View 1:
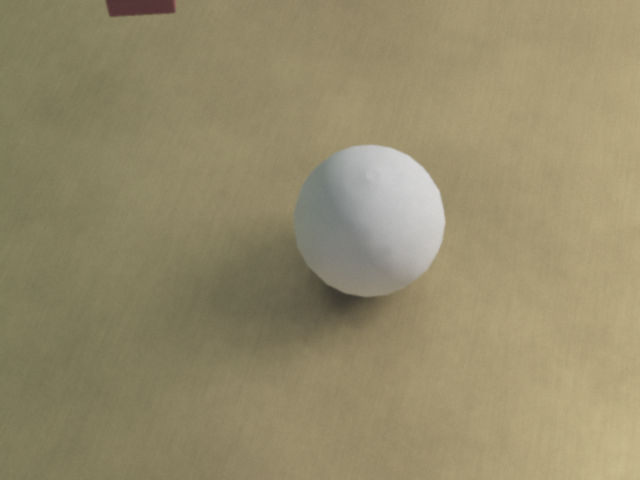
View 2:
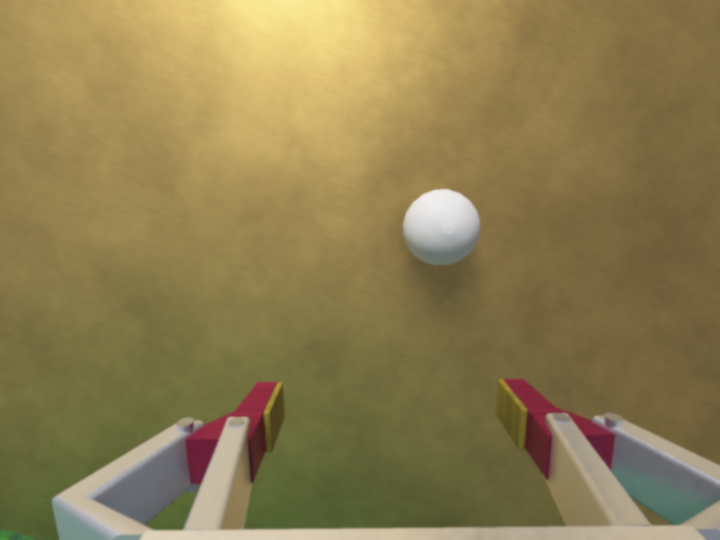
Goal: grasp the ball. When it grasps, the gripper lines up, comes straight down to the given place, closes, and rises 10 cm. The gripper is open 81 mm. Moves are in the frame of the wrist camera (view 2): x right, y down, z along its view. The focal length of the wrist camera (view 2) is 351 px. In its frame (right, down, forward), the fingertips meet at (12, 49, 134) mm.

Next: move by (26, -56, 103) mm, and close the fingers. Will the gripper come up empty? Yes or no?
Yes

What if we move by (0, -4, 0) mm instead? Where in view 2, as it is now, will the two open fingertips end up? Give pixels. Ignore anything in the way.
(284, 388) and (496, 386)

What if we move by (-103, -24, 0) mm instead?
(15, 335) and (226, 333)

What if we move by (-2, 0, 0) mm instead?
(279, 399) and (492, 397)

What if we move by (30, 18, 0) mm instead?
(363, 447) and (576, 445)

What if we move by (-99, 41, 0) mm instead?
(25, 507) and (237, 504)
